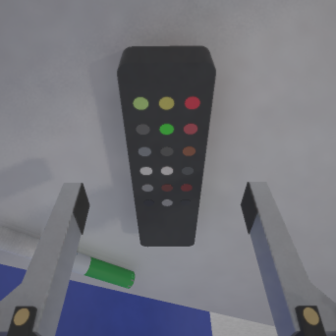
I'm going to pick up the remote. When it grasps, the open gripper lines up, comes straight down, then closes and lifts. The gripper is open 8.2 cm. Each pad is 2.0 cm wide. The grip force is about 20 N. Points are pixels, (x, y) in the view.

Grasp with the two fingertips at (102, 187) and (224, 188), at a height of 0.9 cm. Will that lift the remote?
Yes
